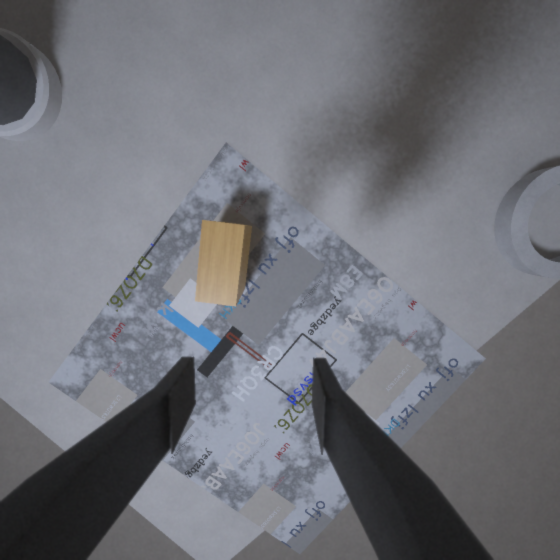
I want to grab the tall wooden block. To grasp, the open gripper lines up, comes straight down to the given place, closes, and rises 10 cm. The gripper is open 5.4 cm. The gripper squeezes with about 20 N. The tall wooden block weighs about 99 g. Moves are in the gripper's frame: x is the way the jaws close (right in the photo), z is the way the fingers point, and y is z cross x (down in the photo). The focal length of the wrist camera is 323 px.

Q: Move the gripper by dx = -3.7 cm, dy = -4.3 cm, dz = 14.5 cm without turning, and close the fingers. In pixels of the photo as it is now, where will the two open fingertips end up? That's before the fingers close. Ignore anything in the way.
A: [193, 258] and [254, 258]

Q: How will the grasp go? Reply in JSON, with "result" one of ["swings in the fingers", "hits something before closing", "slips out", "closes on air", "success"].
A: {"result": "success"}

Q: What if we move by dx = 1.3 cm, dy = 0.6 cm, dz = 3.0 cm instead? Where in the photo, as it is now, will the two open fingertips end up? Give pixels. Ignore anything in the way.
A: [232, 365] and [329, 366]

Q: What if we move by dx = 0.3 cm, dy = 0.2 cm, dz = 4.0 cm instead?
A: [217, 351] and [310, 351]
